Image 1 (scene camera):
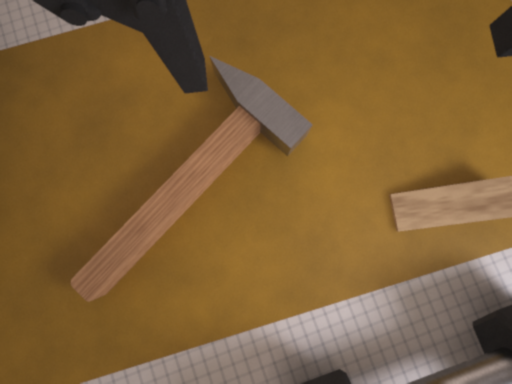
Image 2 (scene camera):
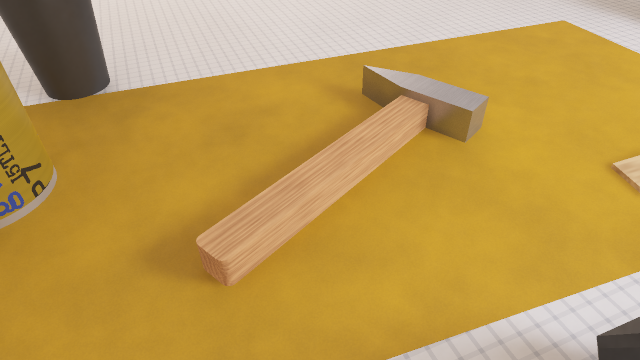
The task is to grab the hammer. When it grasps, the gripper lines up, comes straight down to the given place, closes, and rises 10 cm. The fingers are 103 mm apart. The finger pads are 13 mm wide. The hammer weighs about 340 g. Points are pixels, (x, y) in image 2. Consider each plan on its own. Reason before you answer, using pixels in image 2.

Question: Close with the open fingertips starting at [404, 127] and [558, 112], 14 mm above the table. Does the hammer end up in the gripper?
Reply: Way in: a finger hits the hammer at [394, 129].
Answer: No.

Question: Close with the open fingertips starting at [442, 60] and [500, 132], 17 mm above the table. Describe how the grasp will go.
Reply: Way in: clear.
The fingers overlap it by 6 mm from their tips.
They meet a corner or a slope.
That's too steep for friction to hold.
Answer: It slips out as the fingers close.

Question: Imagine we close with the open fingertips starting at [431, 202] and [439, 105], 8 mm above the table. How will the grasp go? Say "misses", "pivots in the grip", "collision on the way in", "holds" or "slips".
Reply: Way in: a finger hits the hammer at [433, 84].
Answer: collision on the way in
